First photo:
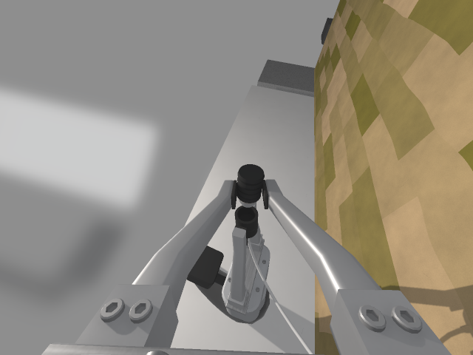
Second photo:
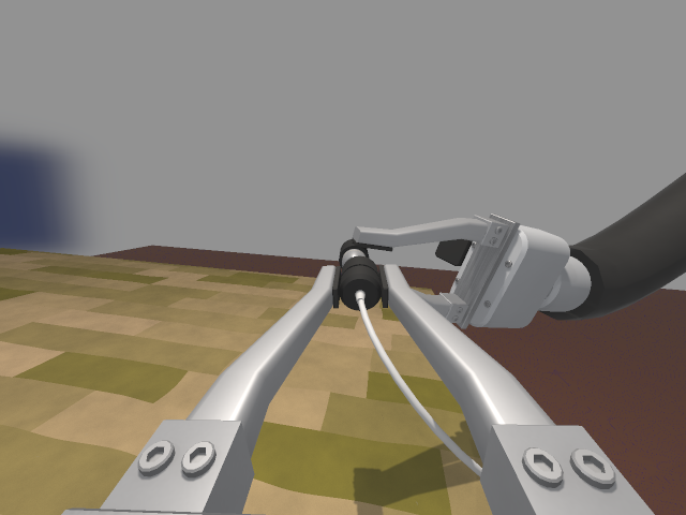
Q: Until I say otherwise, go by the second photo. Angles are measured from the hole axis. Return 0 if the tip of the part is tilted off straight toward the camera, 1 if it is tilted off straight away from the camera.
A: 0

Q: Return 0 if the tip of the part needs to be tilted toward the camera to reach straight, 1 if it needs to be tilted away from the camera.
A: 1

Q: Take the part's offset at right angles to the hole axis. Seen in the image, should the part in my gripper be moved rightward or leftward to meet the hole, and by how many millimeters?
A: Rightward, 3.0 mm
